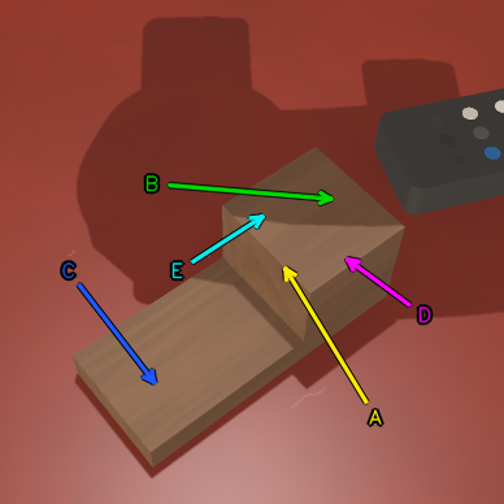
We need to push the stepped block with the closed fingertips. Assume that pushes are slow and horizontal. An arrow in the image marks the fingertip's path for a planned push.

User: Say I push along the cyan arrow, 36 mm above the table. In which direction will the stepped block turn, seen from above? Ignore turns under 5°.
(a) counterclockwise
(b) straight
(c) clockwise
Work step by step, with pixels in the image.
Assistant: The push goes from (193, 261) to (262, 216).
In the image, it goes mostly right.
The center of mass is at (272, 284). Projected to the push's height, it's at (274, 259).
The push's line passes above the center of mass.
Pushing right, above the center of mass, turns it clockwise.
Answer: c
